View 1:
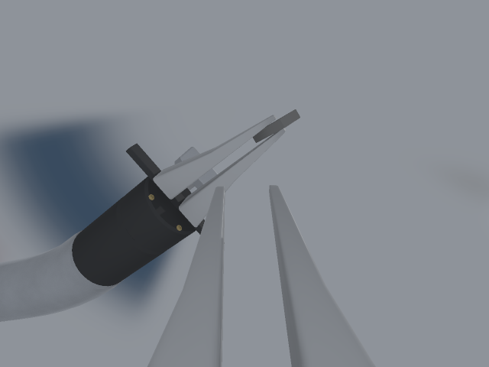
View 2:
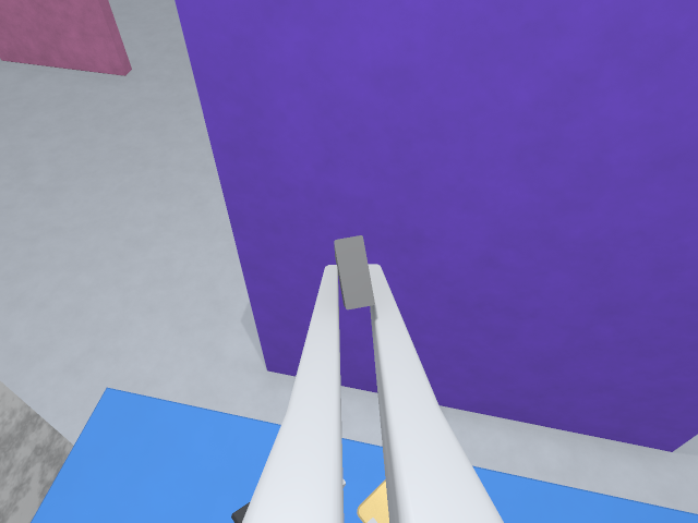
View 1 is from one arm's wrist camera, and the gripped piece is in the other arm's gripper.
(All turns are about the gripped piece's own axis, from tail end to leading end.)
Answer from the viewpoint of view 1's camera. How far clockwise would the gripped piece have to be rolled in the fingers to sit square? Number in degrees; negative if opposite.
-8.9
